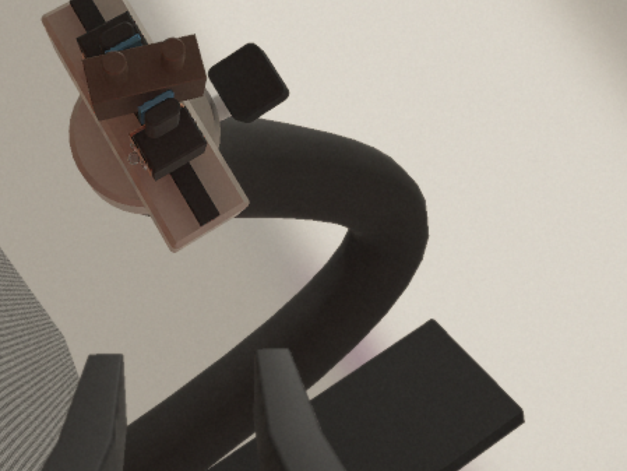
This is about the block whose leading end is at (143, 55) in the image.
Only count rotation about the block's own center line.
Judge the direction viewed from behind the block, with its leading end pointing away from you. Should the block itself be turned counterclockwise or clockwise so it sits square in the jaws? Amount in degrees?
Clockwise, 16 degrees
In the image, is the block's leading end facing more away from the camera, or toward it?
Toward
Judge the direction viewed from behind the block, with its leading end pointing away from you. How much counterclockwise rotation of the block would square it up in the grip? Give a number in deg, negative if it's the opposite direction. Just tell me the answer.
-16
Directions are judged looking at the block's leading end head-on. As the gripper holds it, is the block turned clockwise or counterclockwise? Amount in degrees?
Clockwise, 16 degrees
